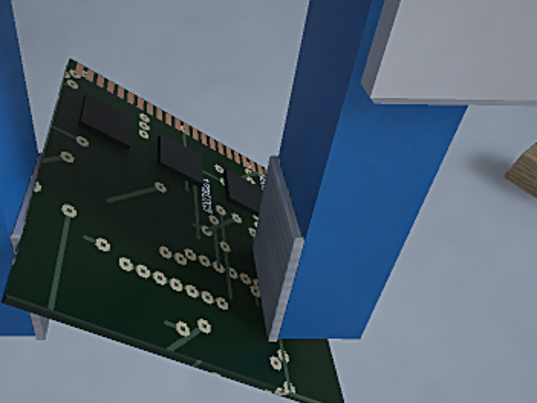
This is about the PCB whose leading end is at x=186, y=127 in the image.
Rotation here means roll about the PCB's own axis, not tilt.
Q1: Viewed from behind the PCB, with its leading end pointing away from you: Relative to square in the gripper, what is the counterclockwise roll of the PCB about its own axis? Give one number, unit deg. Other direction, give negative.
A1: -31
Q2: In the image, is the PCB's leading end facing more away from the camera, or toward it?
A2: away
